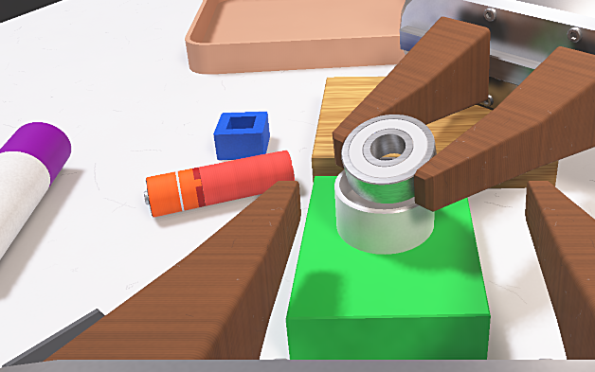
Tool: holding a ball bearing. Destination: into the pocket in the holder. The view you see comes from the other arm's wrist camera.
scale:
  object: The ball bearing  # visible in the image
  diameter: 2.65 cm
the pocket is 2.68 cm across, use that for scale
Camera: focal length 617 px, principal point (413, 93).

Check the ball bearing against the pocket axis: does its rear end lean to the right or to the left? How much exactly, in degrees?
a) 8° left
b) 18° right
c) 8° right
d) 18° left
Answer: a
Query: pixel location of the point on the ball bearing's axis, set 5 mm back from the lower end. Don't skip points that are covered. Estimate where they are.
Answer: (389, 155)
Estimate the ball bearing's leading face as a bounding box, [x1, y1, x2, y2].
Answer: [346, 133, 437, 203]
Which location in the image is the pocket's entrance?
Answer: (385, 182)
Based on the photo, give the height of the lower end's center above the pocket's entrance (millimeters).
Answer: 6
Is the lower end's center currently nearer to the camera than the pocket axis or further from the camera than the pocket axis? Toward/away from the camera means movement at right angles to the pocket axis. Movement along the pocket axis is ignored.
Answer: nearer
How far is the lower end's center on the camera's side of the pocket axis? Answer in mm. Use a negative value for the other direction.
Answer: 2
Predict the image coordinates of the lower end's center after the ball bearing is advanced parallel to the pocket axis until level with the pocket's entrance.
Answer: (392, 185)
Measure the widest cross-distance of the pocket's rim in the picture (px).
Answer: 91
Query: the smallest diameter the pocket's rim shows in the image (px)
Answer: 50
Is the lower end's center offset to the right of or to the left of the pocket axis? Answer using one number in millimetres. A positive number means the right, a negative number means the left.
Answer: 2
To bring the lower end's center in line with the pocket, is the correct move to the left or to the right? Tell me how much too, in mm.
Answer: 2 mm left
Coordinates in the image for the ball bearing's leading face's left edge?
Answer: (346, 171)
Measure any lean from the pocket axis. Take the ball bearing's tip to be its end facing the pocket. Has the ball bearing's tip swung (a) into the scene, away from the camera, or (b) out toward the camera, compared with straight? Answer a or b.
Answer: a
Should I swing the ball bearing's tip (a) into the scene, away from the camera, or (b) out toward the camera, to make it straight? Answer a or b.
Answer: b
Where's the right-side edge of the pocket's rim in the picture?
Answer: (430, 181)
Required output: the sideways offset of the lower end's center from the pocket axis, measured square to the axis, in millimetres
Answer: 3
